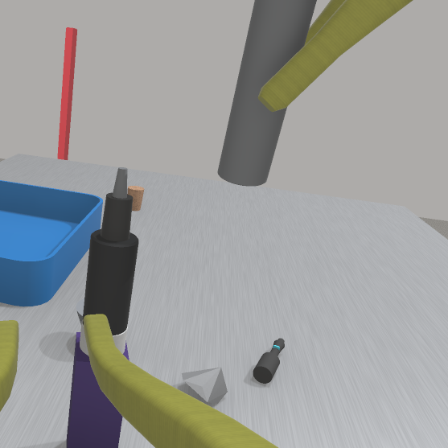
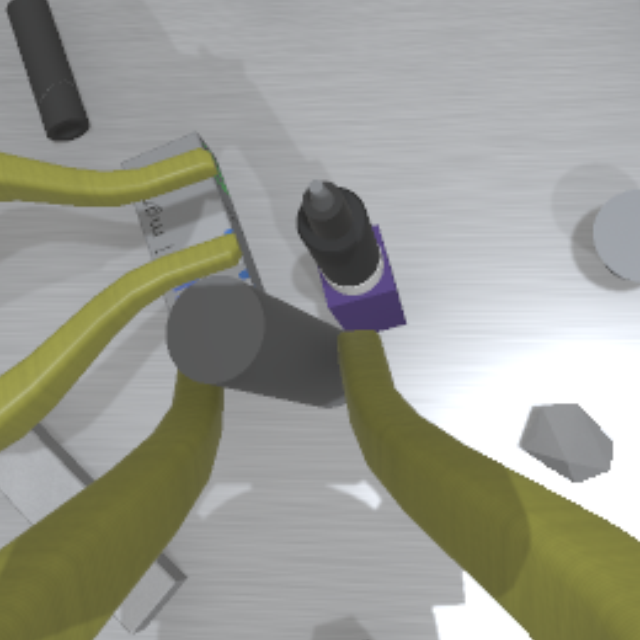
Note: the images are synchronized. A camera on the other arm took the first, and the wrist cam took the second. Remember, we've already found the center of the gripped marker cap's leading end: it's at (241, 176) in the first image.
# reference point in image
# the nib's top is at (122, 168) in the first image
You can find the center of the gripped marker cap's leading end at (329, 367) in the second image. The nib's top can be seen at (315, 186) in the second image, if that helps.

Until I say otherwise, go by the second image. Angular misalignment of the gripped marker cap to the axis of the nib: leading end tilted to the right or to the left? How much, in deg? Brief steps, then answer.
Leading end at (329, 367)
30 mm back along its center line: (265, 345)
If it were straight, that would be at (300, 341)
The difference has a component of 36.6 px to the left
At about 6.76 px/mm, that's 36.6 / 6.76 = 5.4 mm
Its tail end leans asin(5.4 / 30) = 10° that way, so its leading end points to the right
=> Right, 10 degrees
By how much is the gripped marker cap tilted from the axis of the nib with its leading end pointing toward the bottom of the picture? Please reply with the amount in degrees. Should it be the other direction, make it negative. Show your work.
Leading end at (329, 367)
30 mm back along its center line: (265, 345)
If it were straight, that would be at (300, 341)
The difference has a component of 2.9 px toward the bottom of the picture
At about 6.89 px/mm, that's 2.9 / 6.89 = 0.4 mm
Its tail end leans asin(0.4 / 30) = 1° that way, so its leading end points toward the top of the picture
=> -1
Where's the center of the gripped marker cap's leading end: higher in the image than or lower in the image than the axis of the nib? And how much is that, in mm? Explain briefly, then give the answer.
Leading end at (329, 367), nib at (315, 186)
Gap along the axis ≈ 1.6 mm
Pushed straight on, it lands at (330, 369)
Its miss has a component of 183.0 px toward the bottom of the picture
Scale that way ≈ 5.29 px/mm
Offset = 183.0 / 5.29 = 34.6 mm
=> Lower, 34.6 mm
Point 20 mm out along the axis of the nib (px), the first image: (130, 99)
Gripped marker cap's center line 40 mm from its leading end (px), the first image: (278, 28)
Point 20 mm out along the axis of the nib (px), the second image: (298, 148)
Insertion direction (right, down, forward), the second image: [0.15, 0.31, 0.94]
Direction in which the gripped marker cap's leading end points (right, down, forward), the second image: [0.32, 0.28, 0.90]
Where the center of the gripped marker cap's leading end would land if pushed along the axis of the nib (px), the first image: (240, 181)
